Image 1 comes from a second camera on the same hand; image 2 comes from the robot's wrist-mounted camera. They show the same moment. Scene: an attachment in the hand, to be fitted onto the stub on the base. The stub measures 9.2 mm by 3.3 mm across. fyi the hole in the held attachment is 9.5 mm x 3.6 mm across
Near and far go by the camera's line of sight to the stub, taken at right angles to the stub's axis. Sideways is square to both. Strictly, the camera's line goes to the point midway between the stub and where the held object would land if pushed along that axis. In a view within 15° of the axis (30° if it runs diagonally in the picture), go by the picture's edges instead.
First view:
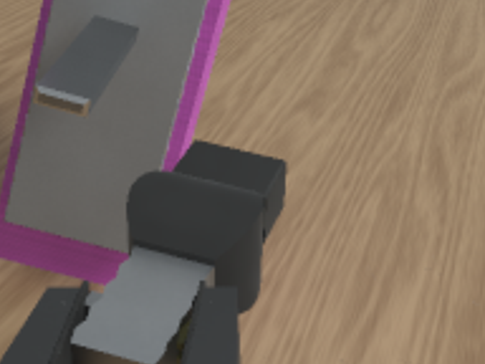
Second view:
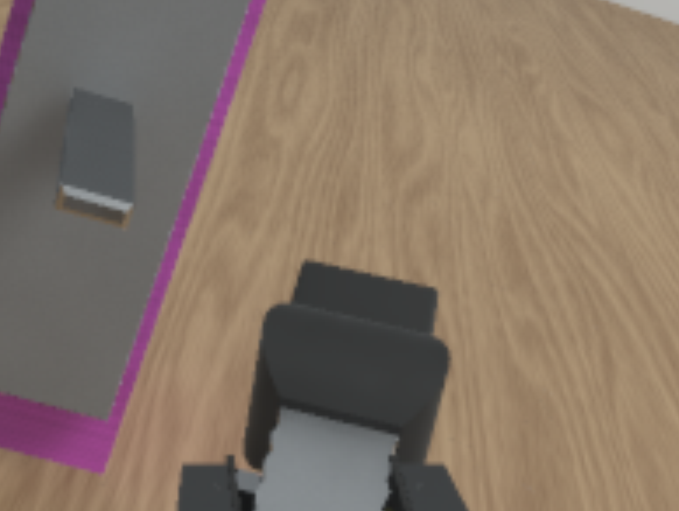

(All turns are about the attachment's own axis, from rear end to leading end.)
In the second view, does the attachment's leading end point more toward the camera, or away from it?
away

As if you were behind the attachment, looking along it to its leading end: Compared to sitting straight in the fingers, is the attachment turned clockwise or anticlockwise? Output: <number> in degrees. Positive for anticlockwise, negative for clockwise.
-5

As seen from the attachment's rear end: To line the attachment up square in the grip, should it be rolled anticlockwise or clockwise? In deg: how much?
5° anticlockwise

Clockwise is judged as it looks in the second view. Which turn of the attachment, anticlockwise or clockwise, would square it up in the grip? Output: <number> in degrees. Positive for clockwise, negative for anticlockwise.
-5

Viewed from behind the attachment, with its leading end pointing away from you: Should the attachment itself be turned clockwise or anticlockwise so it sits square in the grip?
anticlockwise

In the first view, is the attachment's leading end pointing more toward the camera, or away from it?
away
